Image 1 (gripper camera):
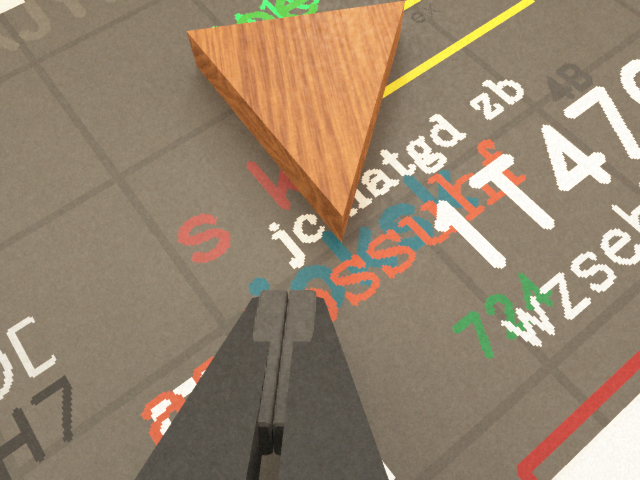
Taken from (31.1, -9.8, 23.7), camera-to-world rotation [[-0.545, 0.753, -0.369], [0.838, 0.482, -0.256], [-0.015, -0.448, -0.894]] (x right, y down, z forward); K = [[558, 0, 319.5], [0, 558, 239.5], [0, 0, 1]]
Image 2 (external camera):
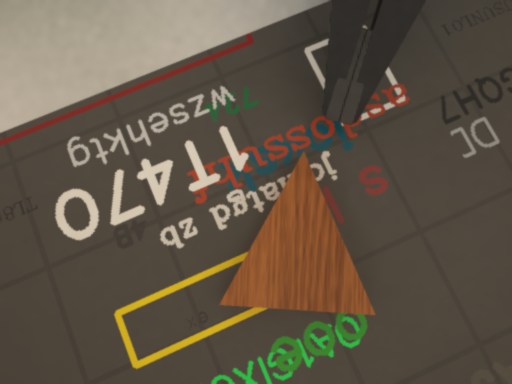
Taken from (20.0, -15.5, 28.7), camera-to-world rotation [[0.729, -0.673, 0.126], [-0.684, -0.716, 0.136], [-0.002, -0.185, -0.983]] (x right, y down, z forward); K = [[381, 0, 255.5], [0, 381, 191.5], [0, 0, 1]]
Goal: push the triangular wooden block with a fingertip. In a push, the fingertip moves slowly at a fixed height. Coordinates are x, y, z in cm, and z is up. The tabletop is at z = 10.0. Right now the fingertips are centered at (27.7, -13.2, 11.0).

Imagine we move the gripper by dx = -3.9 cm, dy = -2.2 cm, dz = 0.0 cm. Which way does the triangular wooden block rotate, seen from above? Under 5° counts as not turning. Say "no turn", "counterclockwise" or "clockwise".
counterclockwise

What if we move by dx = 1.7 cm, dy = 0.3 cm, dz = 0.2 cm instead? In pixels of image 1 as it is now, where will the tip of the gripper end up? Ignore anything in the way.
(255, 365)
